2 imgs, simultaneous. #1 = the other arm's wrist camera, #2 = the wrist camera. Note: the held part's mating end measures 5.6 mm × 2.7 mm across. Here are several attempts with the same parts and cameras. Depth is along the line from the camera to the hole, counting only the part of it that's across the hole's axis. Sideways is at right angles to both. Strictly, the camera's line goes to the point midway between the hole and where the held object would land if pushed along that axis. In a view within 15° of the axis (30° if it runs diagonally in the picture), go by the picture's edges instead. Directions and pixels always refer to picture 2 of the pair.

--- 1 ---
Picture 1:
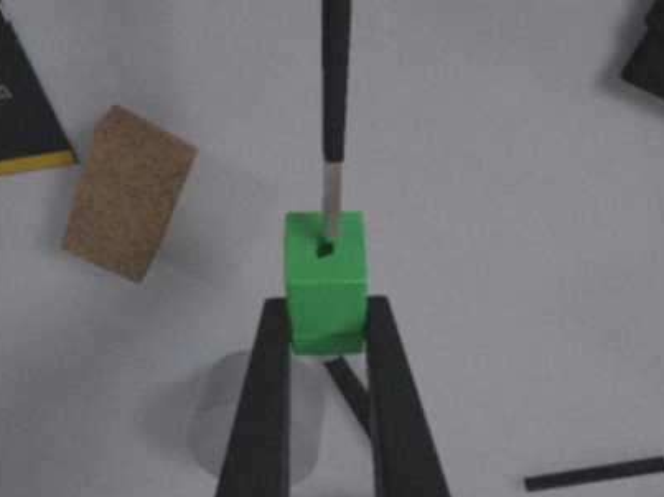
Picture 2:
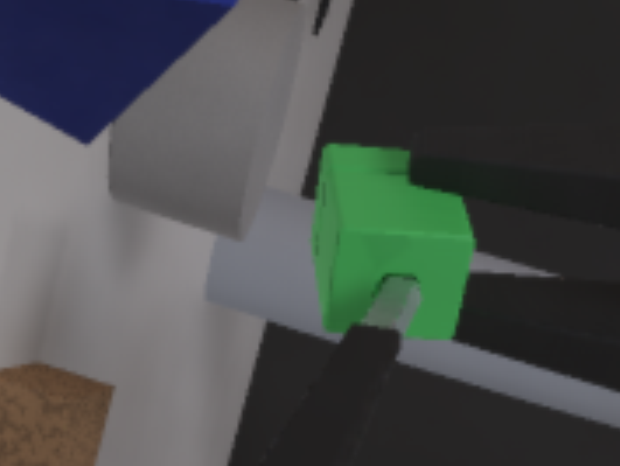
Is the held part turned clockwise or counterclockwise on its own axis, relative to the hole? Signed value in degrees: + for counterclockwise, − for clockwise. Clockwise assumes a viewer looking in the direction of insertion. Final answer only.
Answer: +5.4
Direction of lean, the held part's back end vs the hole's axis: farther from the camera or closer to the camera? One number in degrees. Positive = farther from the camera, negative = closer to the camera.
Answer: -10.2
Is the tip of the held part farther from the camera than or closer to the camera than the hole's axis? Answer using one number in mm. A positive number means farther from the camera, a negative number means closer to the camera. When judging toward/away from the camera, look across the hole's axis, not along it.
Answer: -1

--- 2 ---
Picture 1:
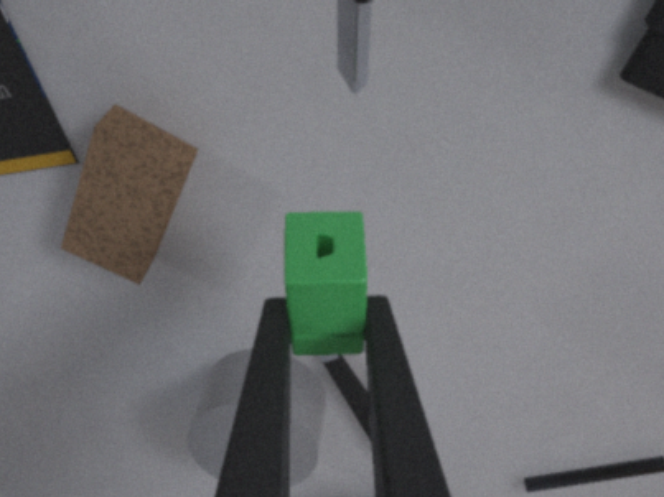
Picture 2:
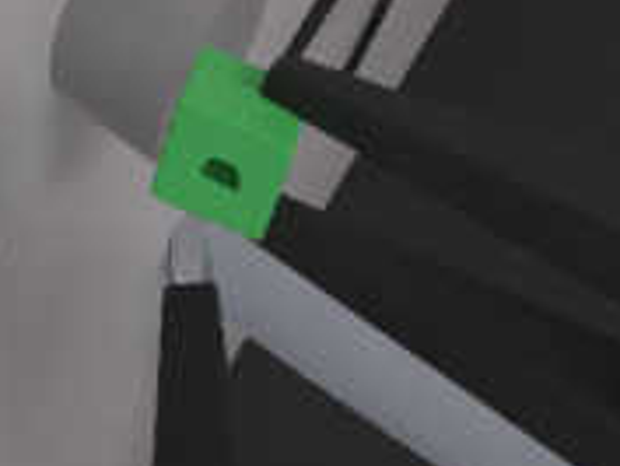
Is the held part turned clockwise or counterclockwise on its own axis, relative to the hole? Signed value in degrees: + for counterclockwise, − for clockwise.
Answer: +23.9
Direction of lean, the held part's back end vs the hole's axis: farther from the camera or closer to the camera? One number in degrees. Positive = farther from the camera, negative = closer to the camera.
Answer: +0.1
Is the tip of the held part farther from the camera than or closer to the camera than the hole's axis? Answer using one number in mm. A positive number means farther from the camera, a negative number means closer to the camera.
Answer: -5

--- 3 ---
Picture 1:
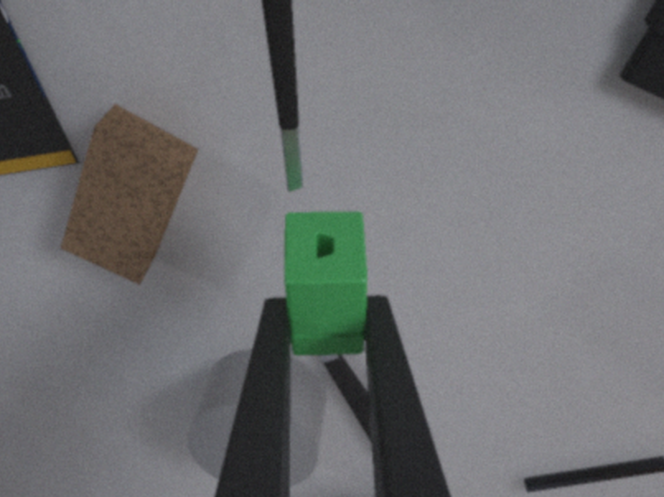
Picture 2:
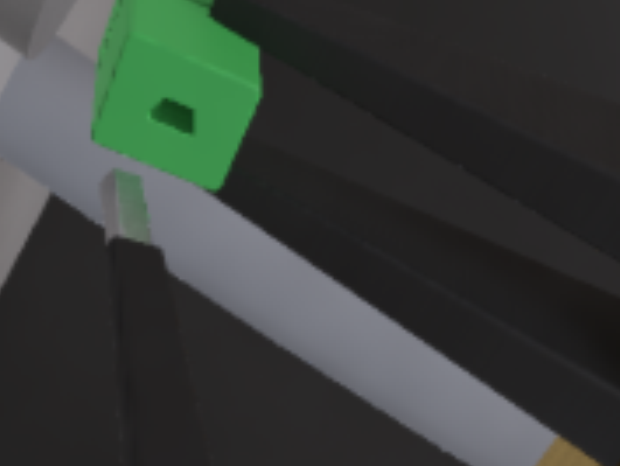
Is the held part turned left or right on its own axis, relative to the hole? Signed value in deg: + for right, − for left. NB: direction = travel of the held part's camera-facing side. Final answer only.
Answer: -1.4
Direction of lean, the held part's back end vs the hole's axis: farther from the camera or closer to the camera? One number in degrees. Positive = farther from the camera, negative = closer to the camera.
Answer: +2.8
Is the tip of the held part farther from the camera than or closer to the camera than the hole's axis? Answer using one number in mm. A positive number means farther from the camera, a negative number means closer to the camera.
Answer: +3

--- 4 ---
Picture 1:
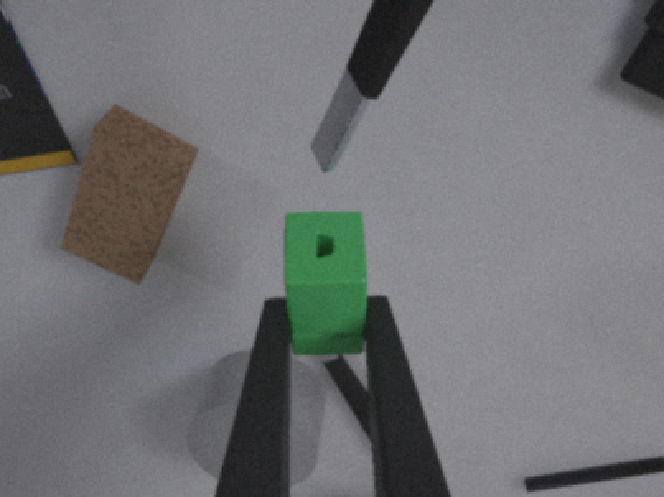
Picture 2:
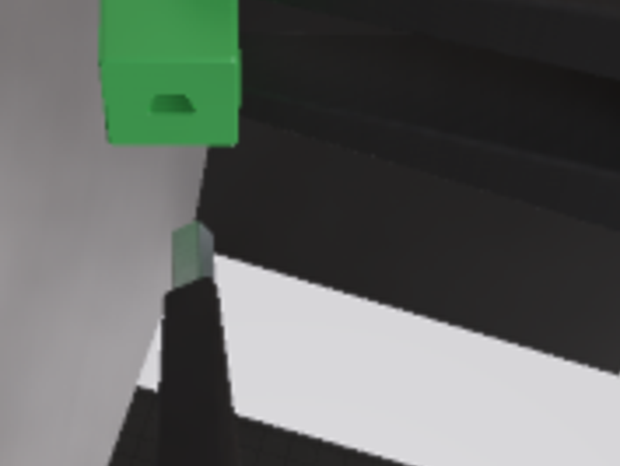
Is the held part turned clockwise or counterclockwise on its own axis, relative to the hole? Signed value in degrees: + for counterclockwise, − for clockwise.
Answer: +23.0
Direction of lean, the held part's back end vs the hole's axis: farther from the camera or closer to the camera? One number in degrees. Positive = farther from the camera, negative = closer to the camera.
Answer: -23.1
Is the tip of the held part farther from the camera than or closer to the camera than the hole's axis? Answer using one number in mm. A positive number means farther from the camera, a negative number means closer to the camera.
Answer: 0
